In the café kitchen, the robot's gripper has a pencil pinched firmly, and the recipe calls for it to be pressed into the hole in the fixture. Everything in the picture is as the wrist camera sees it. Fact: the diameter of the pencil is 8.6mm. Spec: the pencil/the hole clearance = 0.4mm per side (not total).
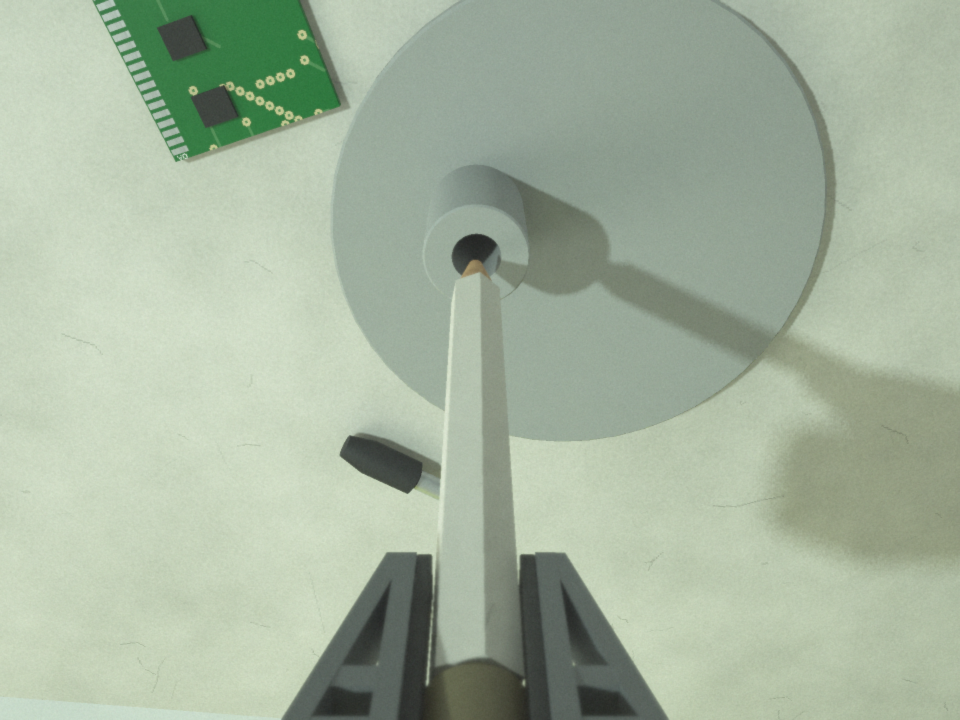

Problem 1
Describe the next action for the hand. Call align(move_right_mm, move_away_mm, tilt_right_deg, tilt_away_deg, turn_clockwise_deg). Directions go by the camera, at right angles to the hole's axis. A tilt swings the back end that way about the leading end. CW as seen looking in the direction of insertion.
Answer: align(0.2, 0.3, 0, 0, 0)
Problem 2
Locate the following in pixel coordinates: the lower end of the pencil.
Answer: (475, 257)
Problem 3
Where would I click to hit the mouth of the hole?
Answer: (476, 257)
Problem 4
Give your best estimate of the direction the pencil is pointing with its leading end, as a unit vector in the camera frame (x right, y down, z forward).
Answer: [-0.01, -0.49, 0.87]
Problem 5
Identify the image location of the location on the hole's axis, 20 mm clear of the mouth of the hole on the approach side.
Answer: (476, 302)
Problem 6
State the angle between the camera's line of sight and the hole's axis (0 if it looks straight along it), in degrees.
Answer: 22.2
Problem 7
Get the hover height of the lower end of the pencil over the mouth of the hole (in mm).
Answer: 1.1
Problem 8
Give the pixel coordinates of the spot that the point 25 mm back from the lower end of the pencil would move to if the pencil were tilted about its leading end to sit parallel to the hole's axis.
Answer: (475, 317)
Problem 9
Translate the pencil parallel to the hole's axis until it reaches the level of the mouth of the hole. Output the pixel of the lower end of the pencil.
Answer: (475, 255)
